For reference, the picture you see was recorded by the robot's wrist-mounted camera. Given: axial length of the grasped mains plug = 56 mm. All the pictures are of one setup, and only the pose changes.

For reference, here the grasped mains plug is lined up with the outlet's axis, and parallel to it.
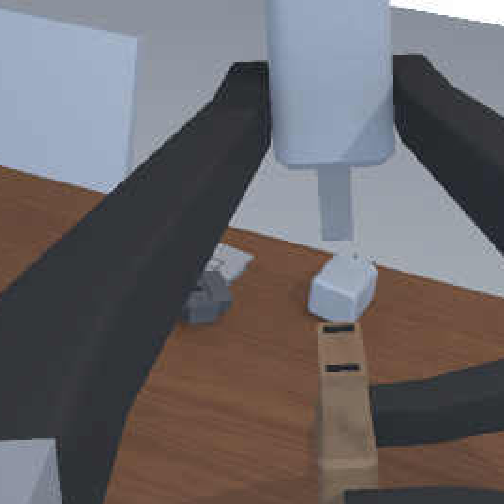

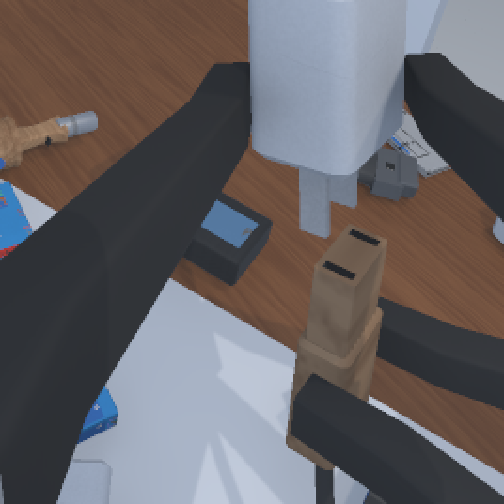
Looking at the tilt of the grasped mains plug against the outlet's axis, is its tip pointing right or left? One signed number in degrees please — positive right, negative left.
6.4

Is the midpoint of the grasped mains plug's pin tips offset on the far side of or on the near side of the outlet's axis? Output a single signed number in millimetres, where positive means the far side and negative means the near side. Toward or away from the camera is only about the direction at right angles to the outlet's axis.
0.2

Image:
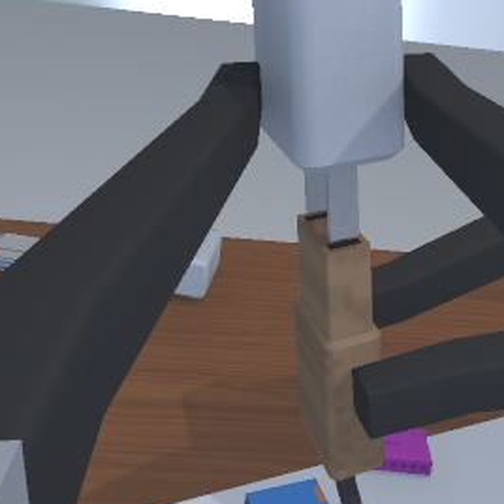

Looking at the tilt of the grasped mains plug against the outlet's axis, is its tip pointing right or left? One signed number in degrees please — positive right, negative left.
-0.2

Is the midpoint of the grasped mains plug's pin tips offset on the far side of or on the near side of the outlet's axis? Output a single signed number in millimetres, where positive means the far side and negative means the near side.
0.1

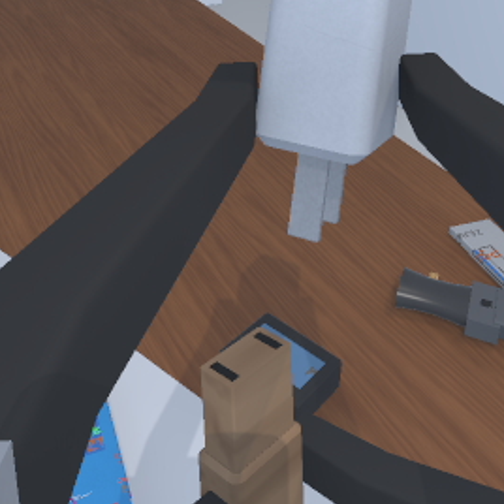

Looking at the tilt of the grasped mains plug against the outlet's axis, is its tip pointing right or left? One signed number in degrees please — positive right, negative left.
-10.0

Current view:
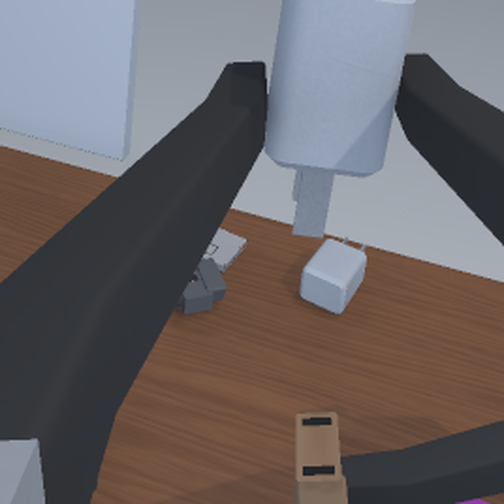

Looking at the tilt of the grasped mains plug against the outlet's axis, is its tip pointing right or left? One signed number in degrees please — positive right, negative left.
-11.3

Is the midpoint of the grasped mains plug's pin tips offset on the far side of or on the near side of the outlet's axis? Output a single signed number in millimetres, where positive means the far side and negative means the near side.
4.3

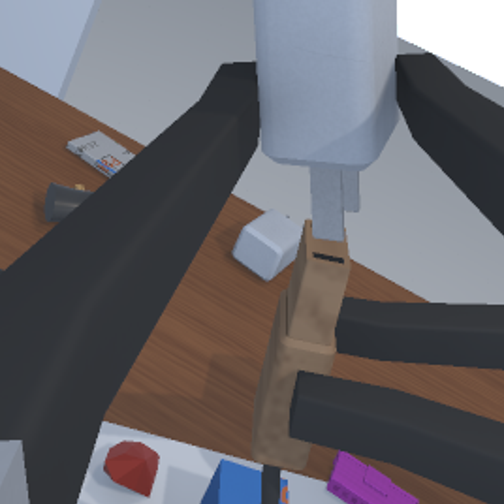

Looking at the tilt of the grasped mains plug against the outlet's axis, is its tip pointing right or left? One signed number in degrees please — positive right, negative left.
15.5

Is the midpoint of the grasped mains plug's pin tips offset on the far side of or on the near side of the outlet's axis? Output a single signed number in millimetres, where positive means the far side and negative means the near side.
-10.2
